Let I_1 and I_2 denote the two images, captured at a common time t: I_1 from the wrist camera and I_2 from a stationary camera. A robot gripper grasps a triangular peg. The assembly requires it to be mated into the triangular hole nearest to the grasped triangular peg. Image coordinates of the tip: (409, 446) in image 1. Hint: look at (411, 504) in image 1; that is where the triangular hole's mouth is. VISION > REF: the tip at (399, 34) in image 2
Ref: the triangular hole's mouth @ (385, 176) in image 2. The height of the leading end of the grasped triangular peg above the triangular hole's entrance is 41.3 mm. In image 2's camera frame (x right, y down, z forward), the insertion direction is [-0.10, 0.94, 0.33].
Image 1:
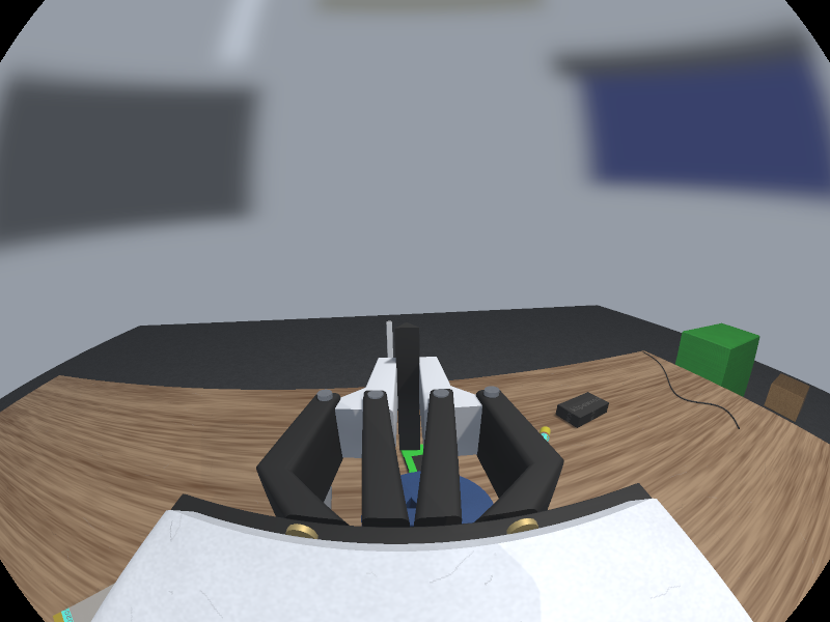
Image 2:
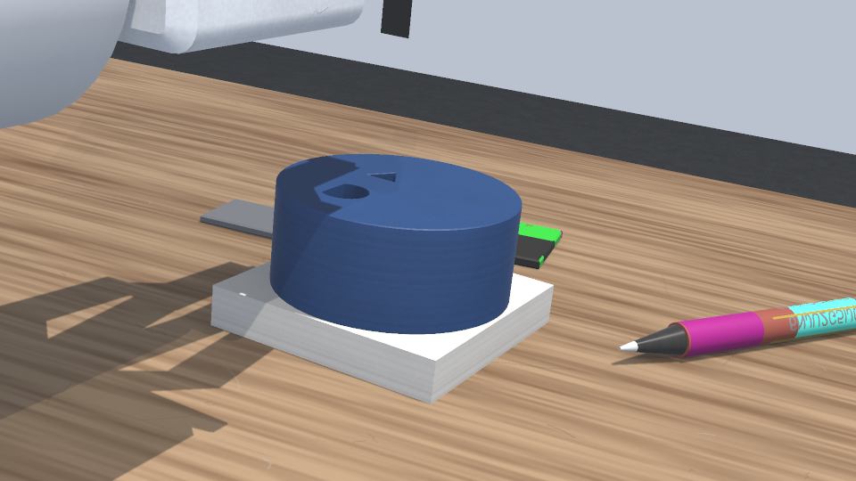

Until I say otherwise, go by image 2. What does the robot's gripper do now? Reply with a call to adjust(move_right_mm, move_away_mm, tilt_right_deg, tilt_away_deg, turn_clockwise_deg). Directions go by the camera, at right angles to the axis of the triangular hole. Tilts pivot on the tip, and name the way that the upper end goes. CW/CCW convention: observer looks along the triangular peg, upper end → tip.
adjust(0.0, 0.0, 0, 0, 0)
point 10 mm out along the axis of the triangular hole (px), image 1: (410, 492)
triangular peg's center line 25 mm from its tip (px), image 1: (408, 400)
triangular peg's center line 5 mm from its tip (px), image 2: (401, 16)
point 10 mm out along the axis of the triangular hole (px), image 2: (389, 142)
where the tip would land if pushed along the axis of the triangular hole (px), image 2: (385, 176)
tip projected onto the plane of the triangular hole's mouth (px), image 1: (411, 504)
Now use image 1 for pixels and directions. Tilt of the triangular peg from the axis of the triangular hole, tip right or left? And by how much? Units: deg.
0 degrees
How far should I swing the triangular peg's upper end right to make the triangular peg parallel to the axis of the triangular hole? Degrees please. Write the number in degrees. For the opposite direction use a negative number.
0
